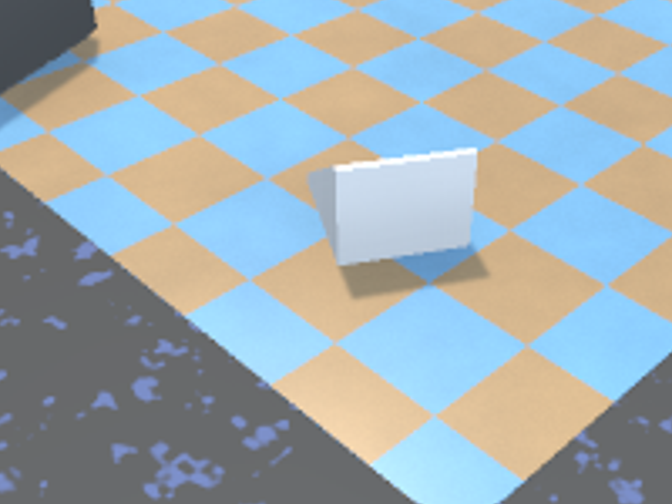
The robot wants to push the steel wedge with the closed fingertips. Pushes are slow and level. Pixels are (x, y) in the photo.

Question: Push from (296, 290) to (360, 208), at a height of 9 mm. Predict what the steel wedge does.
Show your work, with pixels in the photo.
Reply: In the photo, it goes mostly up.
The center of mass is at (391, 192).
The push's line passes left of the center of mass.
Pushing up, left of the center of mass, turns it clockwise.
Answer: It slides, and turns clockwise by about 20° (seen from above).
